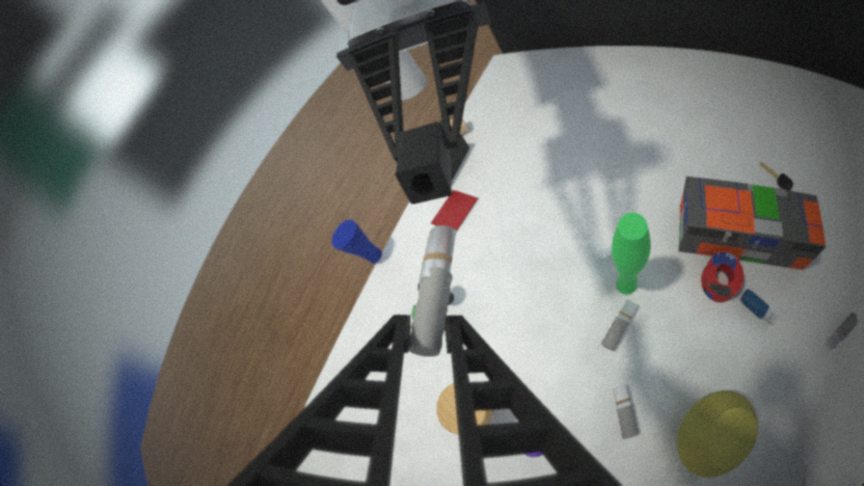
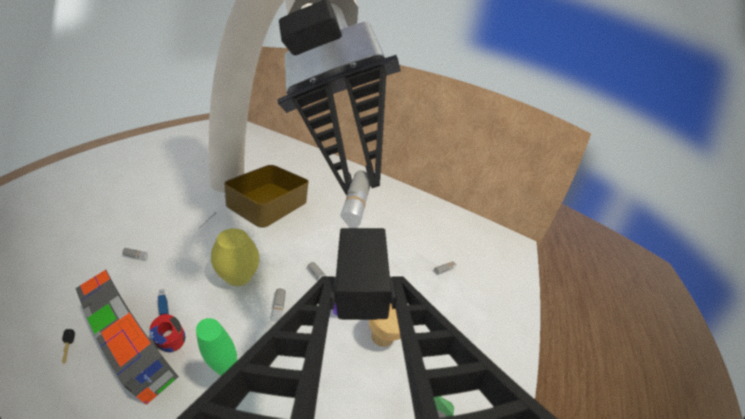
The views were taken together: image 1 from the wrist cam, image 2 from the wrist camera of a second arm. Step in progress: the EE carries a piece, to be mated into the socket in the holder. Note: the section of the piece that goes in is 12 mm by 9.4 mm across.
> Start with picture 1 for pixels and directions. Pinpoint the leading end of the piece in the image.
(444,235)
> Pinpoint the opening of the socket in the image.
(424,184)
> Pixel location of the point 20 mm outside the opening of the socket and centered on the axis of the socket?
(422,219)
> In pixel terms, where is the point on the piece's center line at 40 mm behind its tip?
(426,336)
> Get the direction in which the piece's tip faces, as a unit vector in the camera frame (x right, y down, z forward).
[0.16, -0.79, 0.59]
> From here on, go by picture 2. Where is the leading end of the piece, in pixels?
(350,220)
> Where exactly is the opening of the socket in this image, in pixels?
(362,244)
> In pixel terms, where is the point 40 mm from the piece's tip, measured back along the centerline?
(361,182)
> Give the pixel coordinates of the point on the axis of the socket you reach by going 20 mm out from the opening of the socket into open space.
(362,216)
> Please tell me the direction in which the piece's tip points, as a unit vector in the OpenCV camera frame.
[-0.12, 0.56, -0.82]
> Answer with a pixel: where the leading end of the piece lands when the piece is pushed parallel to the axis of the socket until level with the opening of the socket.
(348,254)
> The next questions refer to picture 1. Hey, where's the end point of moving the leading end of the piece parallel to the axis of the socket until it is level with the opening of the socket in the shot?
(443,191)
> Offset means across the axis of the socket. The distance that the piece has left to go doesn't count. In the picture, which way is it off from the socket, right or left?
right
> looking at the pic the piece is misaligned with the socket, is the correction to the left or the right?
to the left
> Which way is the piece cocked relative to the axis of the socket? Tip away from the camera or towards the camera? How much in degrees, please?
Towards, 3.4°
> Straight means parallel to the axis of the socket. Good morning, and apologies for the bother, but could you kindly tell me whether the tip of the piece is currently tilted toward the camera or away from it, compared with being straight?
Toward
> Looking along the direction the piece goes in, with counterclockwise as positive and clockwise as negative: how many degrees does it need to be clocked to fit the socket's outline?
32.2°
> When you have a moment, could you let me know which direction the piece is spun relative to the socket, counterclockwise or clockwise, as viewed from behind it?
Clockwise
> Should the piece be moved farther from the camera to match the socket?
No
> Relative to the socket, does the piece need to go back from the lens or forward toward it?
Forward toward the lens, 3.7 mm.
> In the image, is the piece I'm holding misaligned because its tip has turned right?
Yes
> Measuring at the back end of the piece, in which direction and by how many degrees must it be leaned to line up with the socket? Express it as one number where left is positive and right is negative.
-8.1°
